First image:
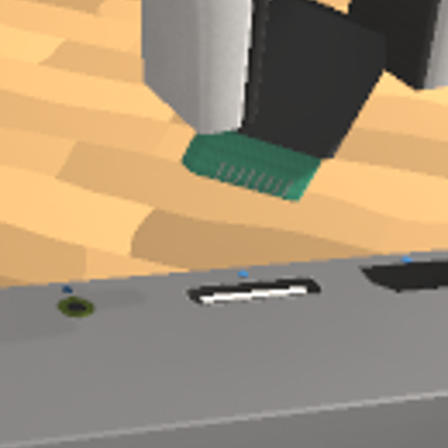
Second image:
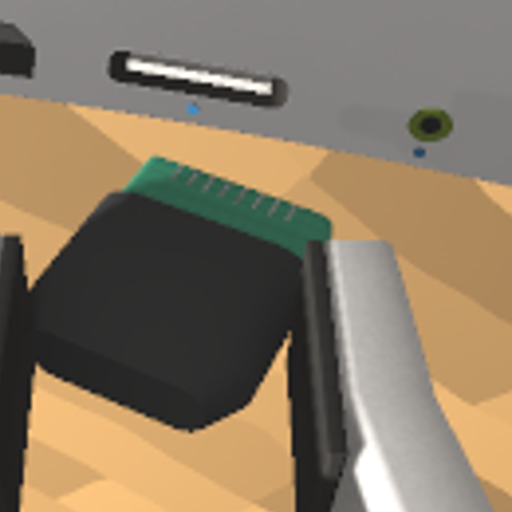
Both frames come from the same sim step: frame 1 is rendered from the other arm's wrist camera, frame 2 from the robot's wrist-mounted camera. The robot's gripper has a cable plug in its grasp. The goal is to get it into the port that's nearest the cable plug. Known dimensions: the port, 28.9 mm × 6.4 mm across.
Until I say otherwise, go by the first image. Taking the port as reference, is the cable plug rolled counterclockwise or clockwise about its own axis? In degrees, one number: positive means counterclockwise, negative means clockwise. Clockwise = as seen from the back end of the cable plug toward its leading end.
7

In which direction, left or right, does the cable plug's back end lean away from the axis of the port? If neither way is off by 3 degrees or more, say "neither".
right

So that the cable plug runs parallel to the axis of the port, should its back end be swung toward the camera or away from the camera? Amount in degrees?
11 degrees toward

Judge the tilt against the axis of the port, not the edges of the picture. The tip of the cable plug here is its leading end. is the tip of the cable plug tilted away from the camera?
no

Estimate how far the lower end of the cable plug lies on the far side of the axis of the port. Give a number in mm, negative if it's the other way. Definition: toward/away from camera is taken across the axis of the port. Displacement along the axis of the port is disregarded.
-3.7

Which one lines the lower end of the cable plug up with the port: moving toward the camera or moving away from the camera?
away
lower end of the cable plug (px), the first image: [240, 182]
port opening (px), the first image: [255, 291]
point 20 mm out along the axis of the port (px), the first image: [271, 204]
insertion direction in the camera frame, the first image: [-0.08, 0.86, 0.51]
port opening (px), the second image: [198, 79]
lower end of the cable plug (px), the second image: [238, 199]
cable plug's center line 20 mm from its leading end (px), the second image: [173, 291]
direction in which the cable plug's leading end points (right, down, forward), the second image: [0.43, -0.68, 0.59]
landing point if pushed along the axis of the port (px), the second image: [246, 87]
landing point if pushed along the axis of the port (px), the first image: [220, 294]

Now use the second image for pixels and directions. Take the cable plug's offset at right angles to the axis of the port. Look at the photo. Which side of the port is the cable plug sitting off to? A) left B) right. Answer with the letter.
B

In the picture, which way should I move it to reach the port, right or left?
left
